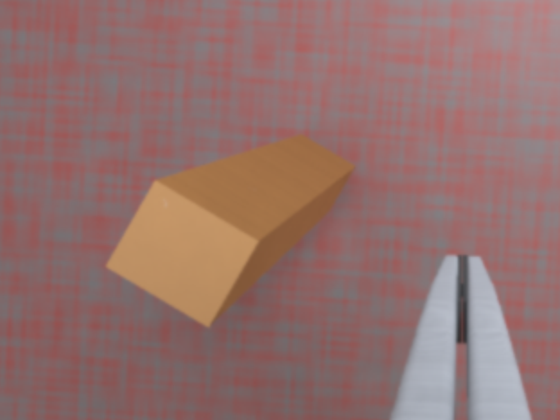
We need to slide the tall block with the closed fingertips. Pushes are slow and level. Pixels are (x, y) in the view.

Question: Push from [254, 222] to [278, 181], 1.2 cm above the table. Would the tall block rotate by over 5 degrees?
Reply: Yes.
